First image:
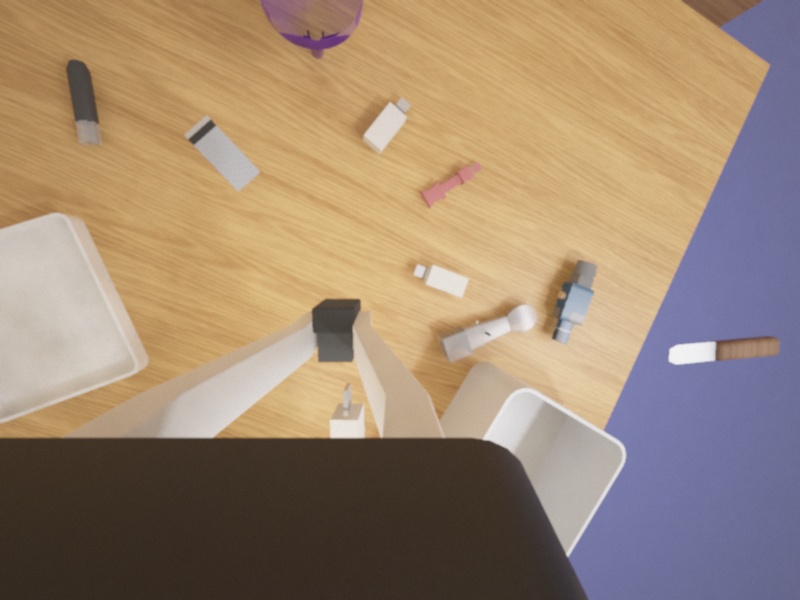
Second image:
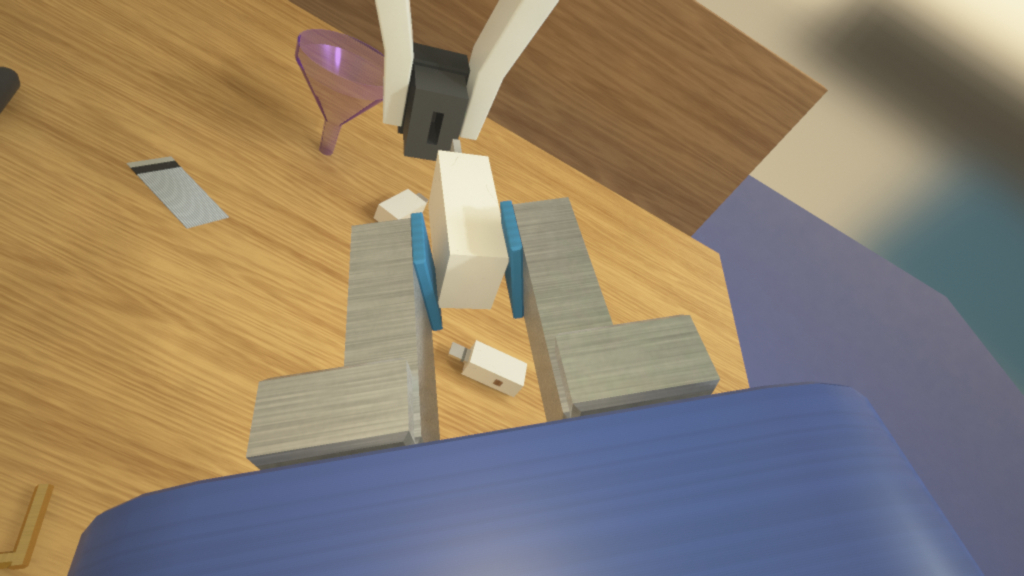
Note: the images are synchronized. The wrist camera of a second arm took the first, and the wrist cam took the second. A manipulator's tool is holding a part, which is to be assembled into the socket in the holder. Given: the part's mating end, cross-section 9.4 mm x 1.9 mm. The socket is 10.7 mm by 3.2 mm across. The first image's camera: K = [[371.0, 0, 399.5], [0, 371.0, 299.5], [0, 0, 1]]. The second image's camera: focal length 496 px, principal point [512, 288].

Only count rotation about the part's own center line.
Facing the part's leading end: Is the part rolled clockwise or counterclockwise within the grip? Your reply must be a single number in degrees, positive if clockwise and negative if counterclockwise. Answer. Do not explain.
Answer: -17

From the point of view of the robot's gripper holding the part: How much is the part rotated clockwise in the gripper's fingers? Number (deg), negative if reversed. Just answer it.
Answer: +17
